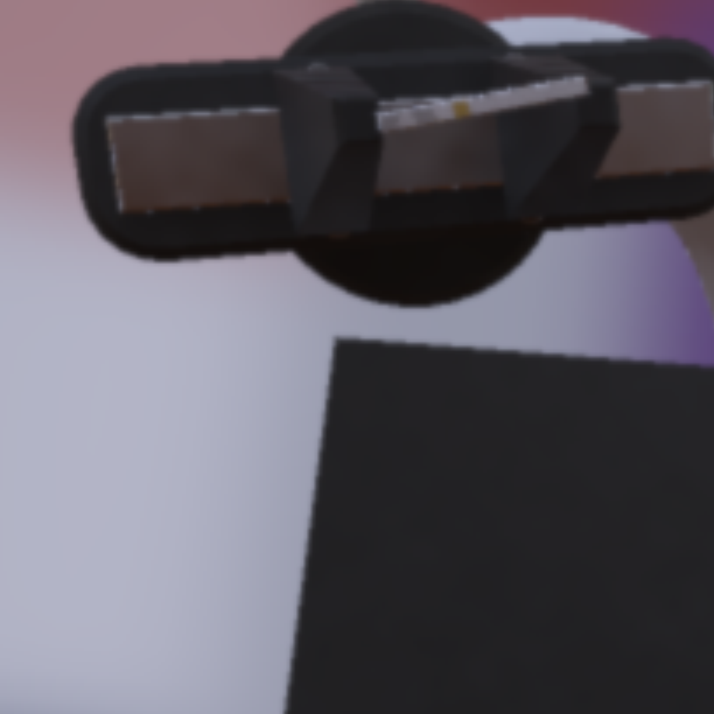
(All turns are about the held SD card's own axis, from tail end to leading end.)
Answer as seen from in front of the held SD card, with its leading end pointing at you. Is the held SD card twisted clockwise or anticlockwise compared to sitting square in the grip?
Anticlockwise

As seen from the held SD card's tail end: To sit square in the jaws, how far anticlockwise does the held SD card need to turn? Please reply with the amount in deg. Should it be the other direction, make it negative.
+7

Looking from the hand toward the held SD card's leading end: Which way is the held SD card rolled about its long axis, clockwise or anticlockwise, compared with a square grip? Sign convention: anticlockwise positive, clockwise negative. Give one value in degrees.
-7
